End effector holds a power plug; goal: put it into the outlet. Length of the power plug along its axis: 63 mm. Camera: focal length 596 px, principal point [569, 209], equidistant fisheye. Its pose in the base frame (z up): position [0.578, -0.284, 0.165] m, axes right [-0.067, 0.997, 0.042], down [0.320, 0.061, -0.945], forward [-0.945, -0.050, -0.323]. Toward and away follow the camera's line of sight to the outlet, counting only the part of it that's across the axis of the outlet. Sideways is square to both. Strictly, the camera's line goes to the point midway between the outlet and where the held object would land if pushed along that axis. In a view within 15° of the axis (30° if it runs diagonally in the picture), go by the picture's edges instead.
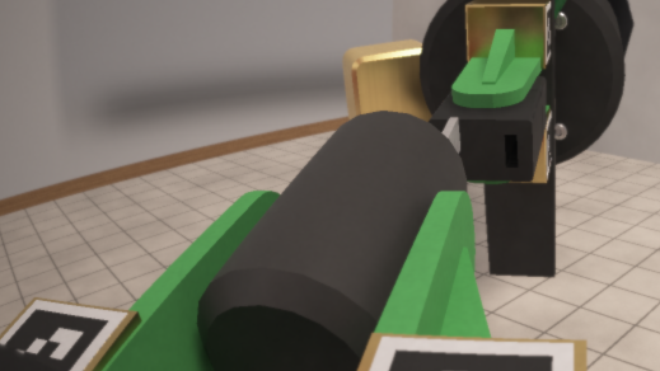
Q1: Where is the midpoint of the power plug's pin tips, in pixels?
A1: [422, 132]
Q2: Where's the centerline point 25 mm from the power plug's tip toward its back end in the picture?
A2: [385, 197]
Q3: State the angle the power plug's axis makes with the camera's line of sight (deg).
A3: 26.7
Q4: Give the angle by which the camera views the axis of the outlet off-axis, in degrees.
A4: 25.7
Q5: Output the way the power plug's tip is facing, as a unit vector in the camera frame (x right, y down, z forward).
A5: [0.01, -0.50, 0.87]
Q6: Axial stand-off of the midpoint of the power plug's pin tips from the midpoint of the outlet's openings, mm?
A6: 9.9 mm
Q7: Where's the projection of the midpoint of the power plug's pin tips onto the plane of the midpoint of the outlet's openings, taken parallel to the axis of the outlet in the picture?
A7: [435, 114]
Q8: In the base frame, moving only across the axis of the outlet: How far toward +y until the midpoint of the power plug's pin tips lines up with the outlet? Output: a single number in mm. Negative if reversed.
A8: 9.0
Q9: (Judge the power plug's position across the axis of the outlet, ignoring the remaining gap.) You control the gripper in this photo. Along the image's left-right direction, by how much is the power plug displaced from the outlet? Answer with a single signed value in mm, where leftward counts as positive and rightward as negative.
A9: +11.6 mm
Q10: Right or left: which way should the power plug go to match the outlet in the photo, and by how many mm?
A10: Right, 11.6 mm
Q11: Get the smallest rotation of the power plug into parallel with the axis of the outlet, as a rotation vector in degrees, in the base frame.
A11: [0, -1, -2]
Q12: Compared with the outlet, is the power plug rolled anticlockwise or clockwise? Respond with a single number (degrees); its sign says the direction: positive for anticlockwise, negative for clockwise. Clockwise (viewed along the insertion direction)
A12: 0.0
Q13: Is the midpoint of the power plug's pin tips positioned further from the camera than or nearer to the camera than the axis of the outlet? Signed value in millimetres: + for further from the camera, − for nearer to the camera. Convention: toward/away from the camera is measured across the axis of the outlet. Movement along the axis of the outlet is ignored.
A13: -1.8
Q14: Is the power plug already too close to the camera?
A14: Yes
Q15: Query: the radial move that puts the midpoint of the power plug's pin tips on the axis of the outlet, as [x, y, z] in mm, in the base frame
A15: [-1.5, 9.0, -7.4]
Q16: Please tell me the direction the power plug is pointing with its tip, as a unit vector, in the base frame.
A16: [-0.98, -0.06, 0.19]
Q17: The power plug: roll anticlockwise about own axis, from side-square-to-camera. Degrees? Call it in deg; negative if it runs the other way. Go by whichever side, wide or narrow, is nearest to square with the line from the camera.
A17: 34.2
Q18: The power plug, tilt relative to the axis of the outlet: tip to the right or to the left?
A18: Left
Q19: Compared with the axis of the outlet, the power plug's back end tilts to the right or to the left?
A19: Right
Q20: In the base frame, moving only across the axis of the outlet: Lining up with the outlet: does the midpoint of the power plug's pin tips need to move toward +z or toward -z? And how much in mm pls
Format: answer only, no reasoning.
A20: 7.4 mm -z
